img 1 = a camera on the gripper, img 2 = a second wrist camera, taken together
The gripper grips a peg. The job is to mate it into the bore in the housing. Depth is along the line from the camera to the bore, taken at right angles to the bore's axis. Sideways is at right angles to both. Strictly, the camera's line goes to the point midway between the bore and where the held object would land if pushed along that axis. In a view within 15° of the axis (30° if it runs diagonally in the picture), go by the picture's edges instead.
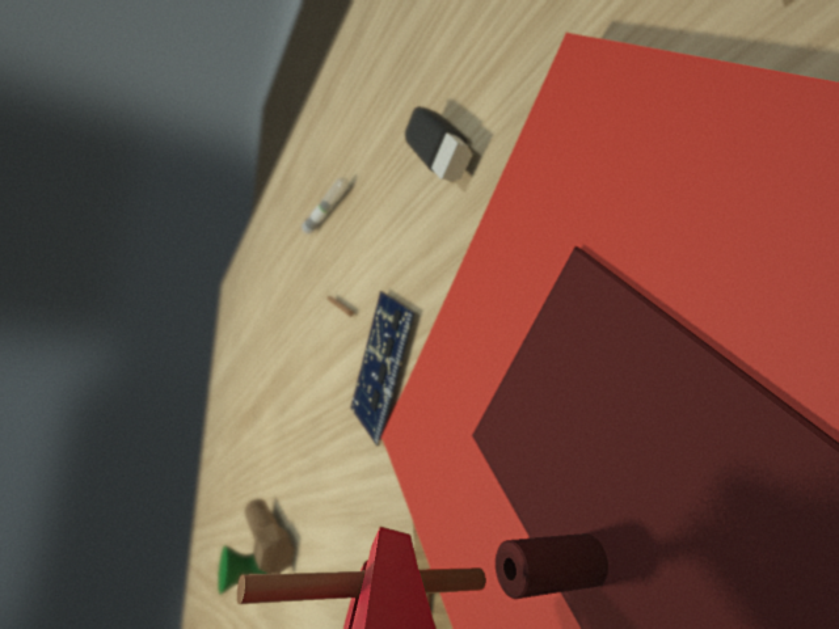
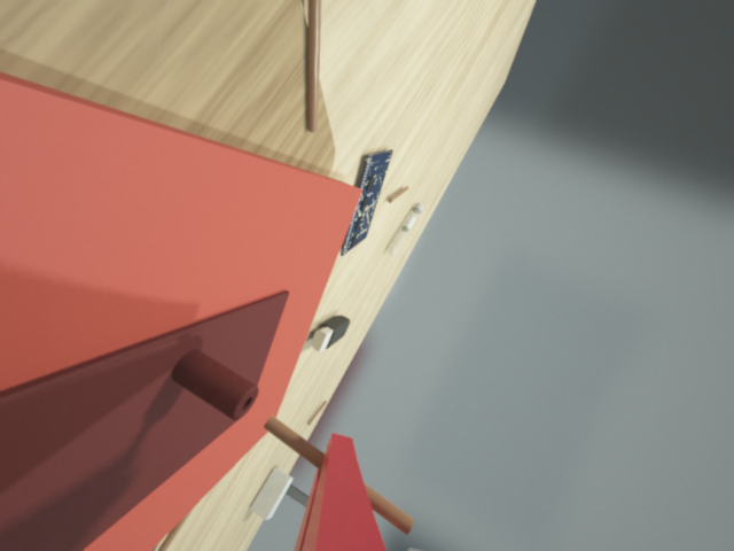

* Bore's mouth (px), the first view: (509, 569)
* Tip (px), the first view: (479, 578)
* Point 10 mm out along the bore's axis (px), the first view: (469, 573)
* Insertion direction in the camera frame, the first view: [0.86, 0.16, 0.48]
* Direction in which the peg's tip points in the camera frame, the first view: [0.83, 0.24, 0.51]
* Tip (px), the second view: (268, 421)
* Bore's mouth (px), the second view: (247, 403)
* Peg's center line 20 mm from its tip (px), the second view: (326, 464)
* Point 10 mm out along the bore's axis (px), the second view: (275, 421)
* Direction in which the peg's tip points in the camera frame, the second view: [-0.84, -0.52, 0.17]
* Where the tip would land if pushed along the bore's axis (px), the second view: (244, 406)
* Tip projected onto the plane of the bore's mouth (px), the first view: (513, 574)
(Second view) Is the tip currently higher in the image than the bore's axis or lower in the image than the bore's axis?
Lower
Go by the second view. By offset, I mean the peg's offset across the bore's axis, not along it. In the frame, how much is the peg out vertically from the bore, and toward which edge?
1 mm, toward the bottom edge
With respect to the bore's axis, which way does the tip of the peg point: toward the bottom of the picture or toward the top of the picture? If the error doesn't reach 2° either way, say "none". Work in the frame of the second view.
Up
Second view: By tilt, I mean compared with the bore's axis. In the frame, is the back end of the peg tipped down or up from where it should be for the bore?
down
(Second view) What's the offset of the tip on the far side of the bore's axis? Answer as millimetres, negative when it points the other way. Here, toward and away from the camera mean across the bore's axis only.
-1
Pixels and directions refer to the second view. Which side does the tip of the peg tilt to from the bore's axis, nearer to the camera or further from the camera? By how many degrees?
4° nearer
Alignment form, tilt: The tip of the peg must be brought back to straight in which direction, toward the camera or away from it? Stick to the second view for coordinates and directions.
The tip must be brought back 4° away from the camera.
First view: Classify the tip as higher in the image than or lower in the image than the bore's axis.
Lower
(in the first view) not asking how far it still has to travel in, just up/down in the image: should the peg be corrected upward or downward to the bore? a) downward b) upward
b
